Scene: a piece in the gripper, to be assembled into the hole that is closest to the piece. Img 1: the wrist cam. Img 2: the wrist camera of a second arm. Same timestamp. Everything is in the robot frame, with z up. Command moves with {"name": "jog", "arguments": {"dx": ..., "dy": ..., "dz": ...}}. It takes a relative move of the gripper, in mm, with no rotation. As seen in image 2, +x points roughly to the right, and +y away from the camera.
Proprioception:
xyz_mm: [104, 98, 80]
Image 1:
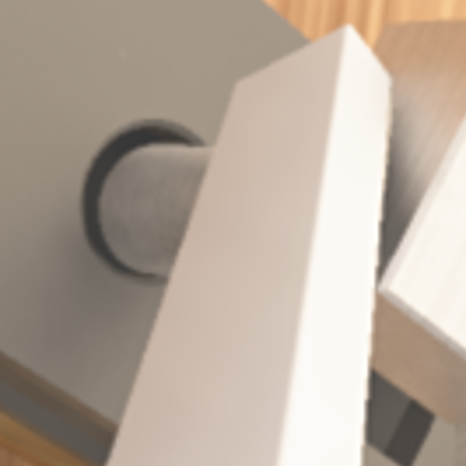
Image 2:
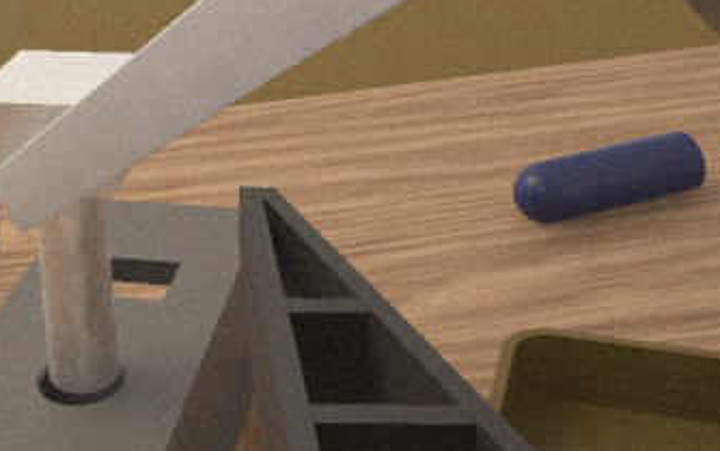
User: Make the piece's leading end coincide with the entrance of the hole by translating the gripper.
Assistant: {"name": "jog", "arguments": {"dx": -1, "dy": 0, "dz": -1}}
